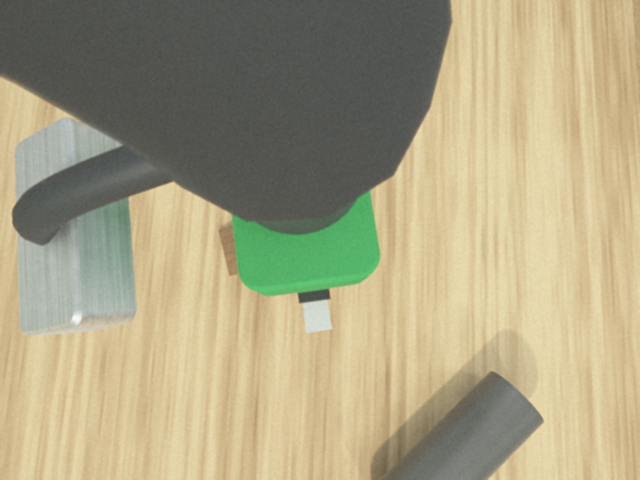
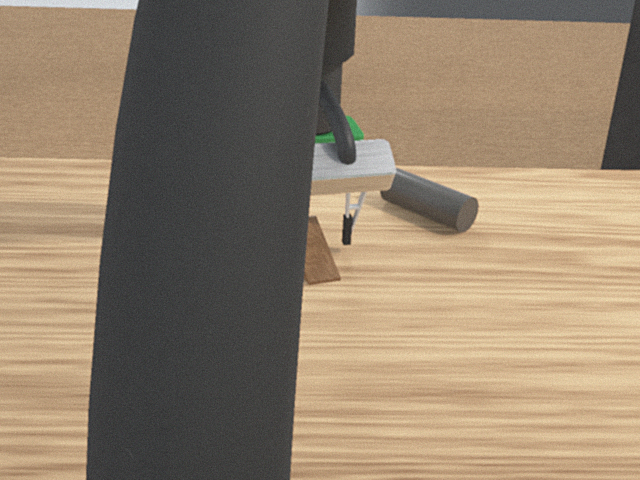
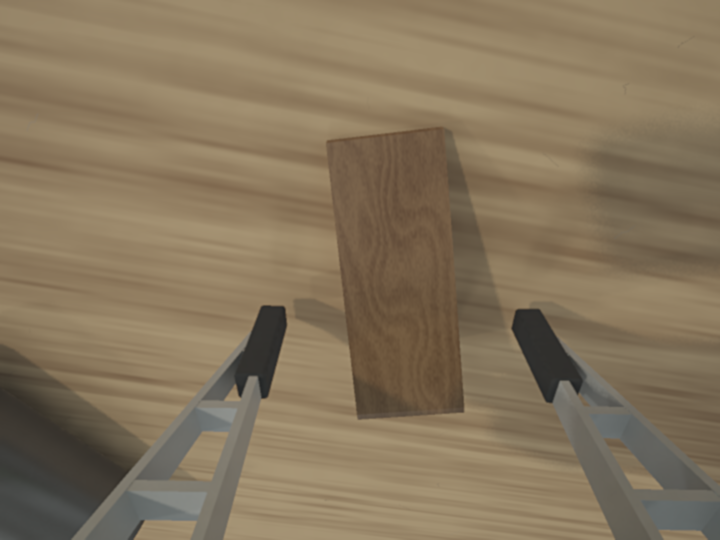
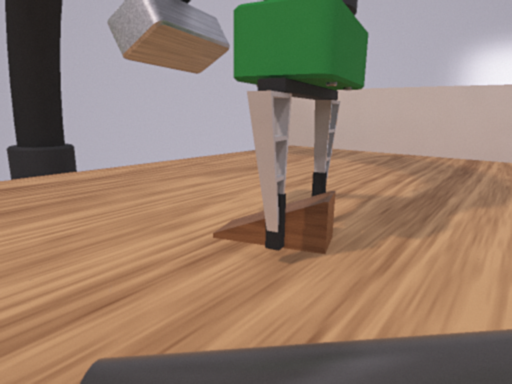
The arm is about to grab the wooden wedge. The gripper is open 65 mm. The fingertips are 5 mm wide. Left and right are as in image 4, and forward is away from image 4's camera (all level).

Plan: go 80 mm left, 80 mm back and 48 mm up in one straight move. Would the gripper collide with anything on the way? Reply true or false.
true
